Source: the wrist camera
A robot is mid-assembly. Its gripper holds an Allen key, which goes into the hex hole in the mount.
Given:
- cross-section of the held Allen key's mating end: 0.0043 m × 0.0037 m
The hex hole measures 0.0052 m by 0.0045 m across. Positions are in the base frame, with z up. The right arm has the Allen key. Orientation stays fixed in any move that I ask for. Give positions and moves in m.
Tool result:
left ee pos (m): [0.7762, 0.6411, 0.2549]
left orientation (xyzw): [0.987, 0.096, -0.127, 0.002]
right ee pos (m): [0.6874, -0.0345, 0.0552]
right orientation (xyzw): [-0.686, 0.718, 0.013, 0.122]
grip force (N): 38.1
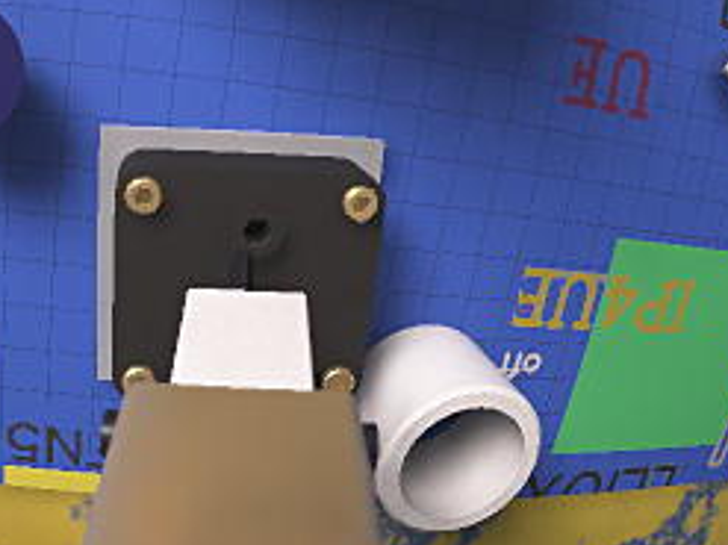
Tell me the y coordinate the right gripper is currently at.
-0.0345 m
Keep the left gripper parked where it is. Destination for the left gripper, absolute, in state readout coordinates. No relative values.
[0.7762, 0.6411, 0.2549]
